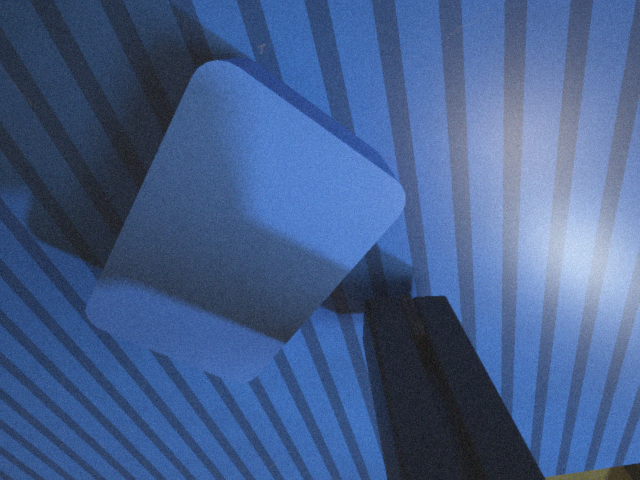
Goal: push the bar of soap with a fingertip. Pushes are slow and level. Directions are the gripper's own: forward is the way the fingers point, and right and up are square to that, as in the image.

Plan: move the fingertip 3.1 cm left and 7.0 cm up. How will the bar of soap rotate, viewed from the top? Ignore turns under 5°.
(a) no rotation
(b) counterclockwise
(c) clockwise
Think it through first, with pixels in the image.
The push goes from (402, 317) to (302, 107).
In the image, it goes mostly up.
The center of mass is at (240, 240). Projected to the push's height, it's at (243, 233).
The push's line passes right of the center of mass.
Pushing up, right of the center of mass, turns it counterclockwise.
Answer: b
